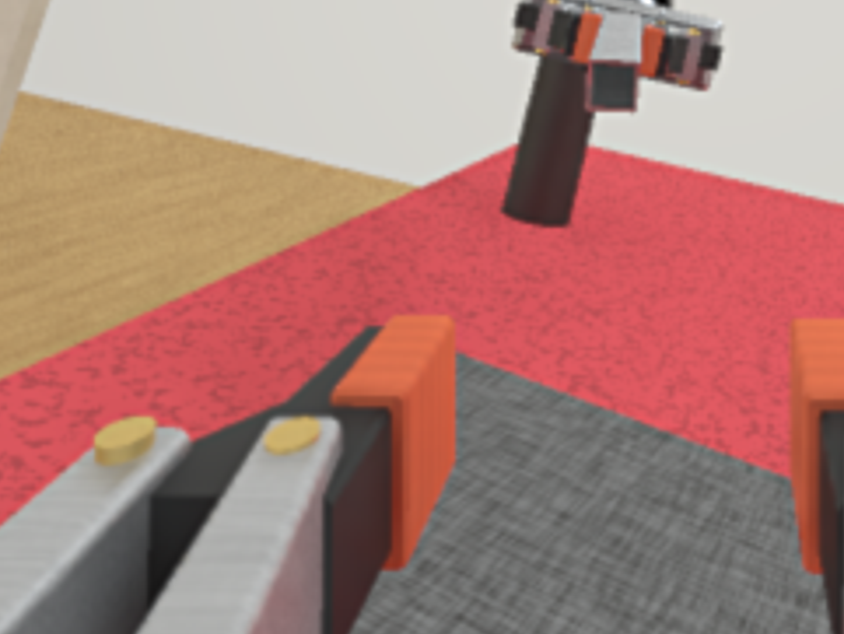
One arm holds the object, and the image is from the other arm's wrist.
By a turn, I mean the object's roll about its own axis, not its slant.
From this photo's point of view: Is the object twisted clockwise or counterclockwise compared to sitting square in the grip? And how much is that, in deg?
counterclockwise, 10 degrees

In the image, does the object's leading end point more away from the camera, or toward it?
toward
